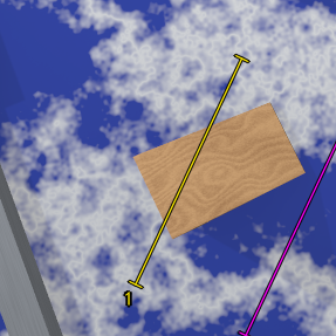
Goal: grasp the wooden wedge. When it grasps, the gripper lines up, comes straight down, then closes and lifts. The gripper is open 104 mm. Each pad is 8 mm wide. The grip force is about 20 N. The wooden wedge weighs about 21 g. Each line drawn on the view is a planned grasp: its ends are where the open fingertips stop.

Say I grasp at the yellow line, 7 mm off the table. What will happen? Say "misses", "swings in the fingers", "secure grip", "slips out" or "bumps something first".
slips out
